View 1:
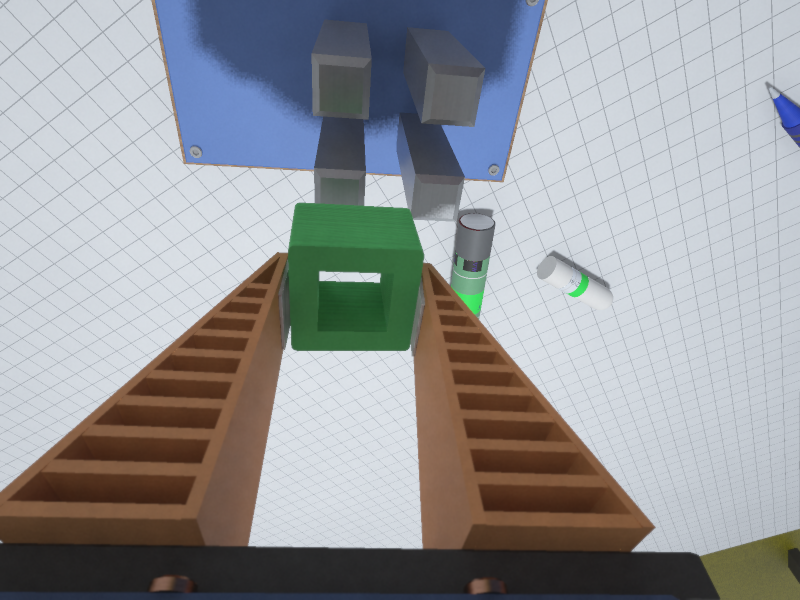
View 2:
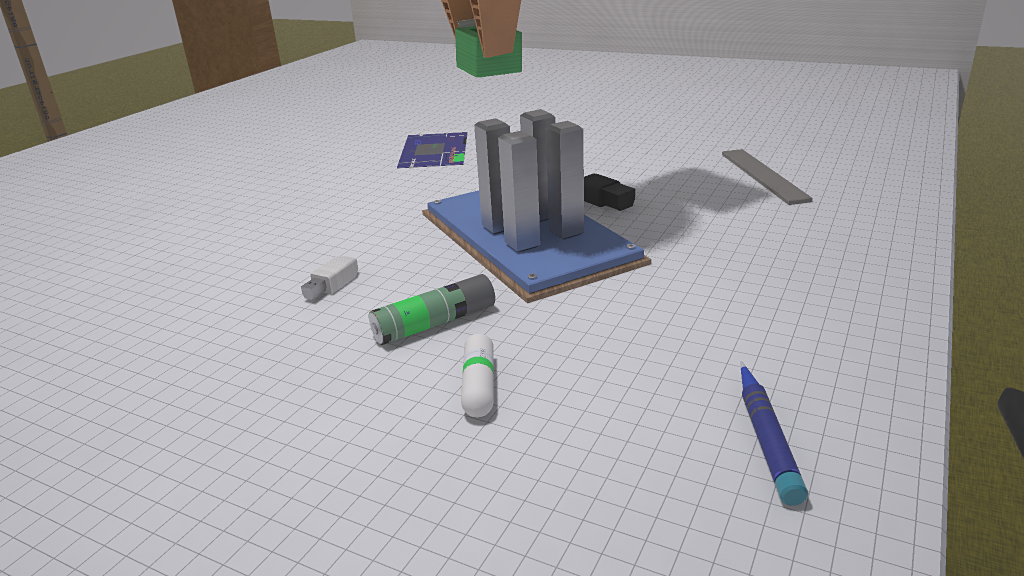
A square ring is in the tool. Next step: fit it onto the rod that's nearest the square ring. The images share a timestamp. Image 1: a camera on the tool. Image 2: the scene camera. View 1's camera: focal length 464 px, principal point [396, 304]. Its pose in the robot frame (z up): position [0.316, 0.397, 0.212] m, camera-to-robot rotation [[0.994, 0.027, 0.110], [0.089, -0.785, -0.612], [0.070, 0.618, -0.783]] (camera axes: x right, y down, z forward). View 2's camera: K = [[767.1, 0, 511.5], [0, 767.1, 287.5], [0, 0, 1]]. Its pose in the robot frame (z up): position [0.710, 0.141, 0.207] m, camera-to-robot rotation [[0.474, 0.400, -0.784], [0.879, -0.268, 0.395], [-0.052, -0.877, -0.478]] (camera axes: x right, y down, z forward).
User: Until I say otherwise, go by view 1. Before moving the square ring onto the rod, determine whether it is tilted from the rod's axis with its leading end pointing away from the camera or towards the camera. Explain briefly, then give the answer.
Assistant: If it were straight, the square ring would be seen about 32° from end-on
It's seen about 30° from end-on
Its rear end leans 32 - 30 = 2° towards the camera, so its leading end points away from the camera
Answer: away

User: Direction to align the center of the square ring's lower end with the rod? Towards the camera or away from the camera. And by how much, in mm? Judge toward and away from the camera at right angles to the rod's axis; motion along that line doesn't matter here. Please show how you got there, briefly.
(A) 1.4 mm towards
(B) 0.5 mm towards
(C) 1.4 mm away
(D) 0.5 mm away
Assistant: View 1: leading end at [351, 255], rod at [339, 196]
View 2: leading end at [488, 69], rod at [491, 122]
Let g be the gap along the axis, d the offset away from view 1's camera, and s the offset to the right in view 1
s ≈ 3.9 mm
In view 1 it looks 14.6 mm out along the axis: 0.43 g + 0.9 d - 0.03 s = 14.6
In view 2 it looks 29.0 mm out along the axis: 0.96 g - 0.12 d - 0.25 s = 29.0
Solving: g = 31.4 mm, d = 1.4 mm
Answer: A

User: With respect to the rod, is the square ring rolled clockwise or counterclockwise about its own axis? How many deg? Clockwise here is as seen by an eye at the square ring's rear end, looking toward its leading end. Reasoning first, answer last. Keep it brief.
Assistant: Across its leading end, its midline runs from [295, 253] to [404, 257]
Matched to the rod, that would run from [295, 254] to [405, 256]
So it's rolled about 1° clockwise
Answer: clockwise, 1 deg

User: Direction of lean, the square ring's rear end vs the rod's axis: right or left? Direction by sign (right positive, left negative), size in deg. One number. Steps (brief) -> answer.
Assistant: Leading end at [351, 255]
20 mm back along its center line: [354, 300]
If it were straight, that would be at [350, 302]
The difference has a component of 3.4 px right
At about 4.46 px/mm, that's 3.4 / 4.46 = 0.8 mm
Its rear end leans asin(0.8 / 20) = 2° that way, so its leading end points left
Answer: +2
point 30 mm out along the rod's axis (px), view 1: [336, 246]
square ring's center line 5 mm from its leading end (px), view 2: [488, 60]
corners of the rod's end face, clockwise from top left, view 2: [478, 121], [495, 118], [505, 122], [487, 126]
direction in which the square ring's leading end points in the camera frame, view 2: [0.00, 0.87, 0.49]
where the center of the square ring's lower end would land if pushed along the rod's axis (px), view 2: [492, 124]
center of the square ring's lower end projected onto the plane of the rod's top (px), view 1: [351, 201]
